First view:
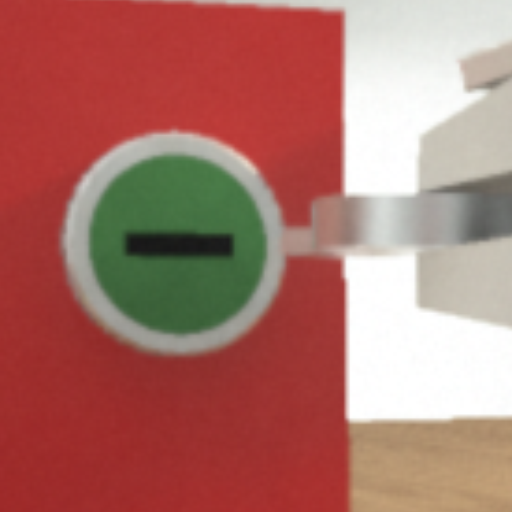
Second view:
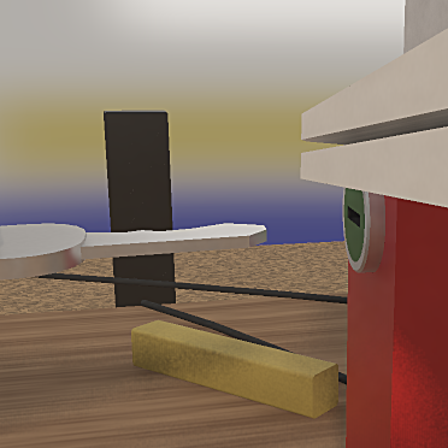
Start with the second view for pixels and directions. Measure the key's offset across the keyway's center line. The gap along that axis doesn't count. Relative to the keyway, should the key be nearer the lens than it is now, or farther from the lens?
Farther

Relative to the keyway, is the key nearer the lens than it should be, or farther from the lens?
Nearer

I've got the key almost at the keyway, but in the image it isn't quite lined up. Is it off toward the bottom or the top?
bottom

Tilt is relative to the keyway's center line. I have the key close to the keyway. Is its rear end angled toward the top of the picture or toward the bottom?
Bottom

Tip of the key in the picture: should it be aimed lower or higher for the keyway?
lower
